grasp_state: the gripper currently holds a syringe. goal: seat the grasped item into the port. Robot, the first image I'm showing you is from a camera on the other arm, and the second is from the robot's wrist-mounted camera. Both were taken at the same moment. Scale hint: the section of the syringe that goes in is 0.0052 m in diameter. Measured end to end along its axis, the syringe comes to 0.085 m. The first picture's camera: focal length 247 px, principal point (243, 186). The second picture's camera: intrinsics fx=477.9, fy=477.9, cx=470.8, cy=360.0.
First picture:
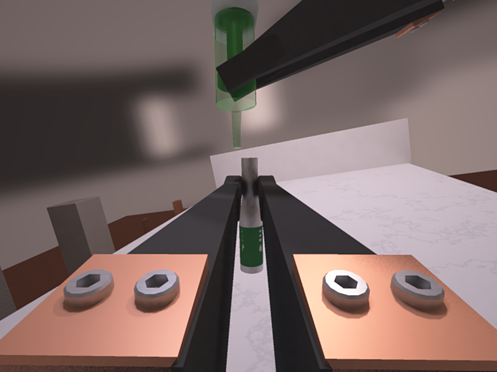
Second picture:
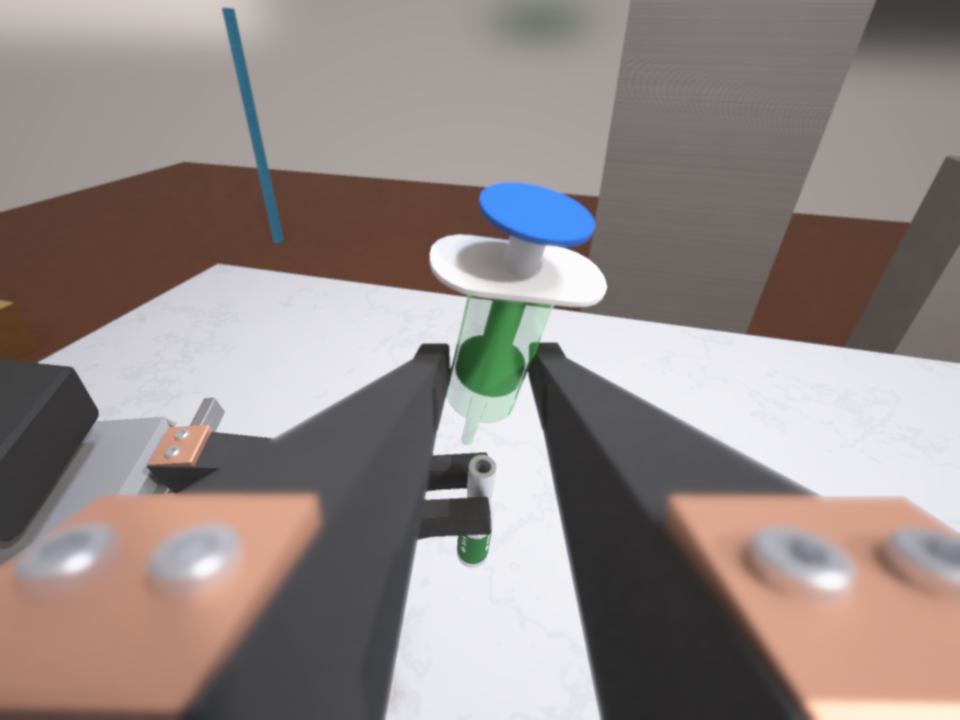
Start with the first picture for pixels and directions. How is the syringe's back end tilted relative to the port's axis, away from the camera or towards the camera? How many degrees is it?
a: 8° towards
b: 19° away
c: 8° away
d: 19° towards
c

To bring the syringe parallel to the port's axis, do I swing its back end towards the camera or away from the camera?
Towards

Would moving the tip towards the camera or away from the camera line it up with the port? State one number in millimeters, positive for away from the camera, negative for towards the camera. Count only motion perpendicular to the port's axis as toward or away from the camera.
5.7

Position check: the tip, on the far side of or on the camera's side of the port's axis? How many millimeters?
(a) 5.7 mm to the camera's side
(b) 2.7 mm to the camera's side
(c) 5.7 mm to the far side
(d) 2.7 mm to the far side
a

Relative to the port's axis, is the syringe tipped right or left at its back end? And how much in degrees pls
0°
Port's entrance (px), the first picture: (249, 157)
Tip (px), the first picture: (237, 147)
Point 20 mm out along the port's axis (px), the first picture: (248, 121)
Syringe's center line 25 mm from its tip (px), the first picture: (236, 101)
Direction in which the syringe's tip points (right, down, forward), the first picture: [0.02, 1.00, -0.02]
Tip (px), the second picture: (466, 440)
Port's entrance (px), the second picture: (483, 466)
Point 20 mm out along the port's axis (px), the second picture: (487, 429)
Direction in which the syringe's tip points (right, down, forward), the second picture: [-0.19, 0.71, 0.67]
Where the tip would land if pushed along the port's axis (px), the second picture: (466, 450)
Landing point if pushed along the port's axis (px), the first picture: (237, 158)
